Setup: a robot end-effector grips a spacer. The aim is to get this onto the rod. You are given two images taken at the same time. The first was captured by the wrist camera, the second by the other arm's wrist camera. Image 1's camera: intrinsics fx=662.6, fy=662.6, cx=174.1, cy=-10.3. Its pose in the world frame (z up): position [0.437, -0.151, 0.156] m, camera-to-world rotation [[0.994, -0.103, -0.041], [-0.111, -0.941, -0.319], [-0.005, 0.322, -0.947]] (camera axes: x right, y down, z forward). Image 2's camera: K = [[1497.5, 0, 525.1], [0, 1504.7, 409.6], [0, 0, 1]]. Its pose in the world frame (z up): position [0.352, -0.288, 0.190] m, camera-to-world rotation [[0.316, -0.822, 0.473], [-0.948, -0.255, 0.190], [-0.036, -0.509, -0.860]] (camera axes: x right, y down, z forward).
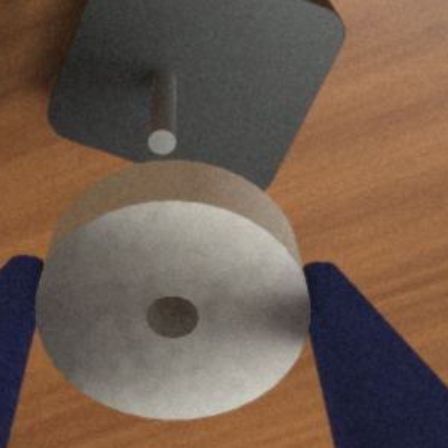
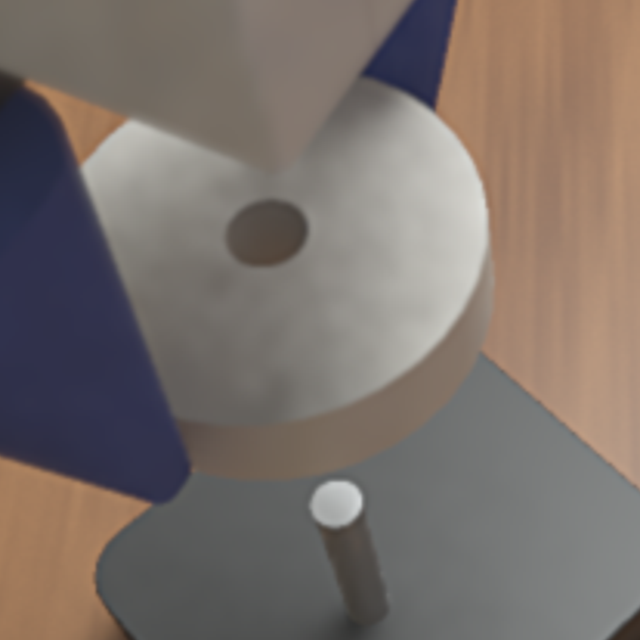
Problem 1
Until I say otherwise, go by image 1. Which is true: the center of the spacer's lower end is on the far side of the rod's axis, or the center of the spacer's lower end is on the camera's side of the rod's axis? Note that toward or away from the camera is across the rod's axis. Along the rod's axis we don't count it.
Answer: camera's side
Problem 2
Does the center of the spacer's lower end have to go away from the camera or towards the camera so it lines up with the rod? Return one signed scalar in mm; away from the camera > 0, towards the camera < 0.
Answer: 0.7
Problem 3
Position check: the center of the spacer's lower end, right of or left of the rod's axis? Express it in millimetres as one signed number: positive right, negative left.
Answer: 2.9
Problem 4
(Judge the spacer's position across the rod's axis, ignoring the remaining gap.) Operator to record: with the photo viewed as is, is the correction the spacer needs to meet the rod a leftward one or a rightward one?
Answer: Leftward
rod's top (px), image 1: x=162, y=142
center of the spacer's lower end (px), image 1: x=173, y=267
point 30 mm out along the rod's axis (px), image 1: x=158, y=228
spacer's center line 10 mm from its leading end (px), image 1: x=172, y=312
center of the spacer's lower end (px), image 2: x=287, y=297
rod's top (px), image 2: x=336, y=503
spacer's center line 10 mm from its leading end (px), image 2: x=268, y=238
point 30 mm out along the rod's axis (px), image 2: x=296, y=376
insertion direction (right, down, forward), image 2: [0.04, 0.51, 0.86]
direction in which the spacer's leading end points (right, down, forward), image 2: [0.04, 0.50, 0.86]
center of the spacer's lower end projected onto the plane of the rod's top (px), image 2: x=342, y=482
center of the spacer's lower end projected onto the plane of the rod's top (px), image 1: x=174, y=139
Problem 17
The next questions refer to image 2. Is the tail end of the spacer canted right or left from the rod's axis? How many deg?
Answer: 0 degrees
